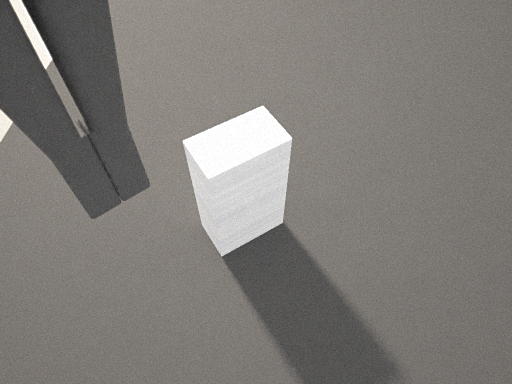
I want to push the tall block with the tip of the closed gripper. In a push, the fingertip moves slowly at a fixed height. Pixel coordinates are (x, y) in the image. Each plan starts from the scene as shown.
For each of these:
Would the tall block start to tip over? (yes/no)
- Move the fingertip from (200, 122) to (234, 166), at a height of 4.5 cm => yes
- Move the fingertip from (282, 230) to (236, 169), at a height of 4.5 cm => yes
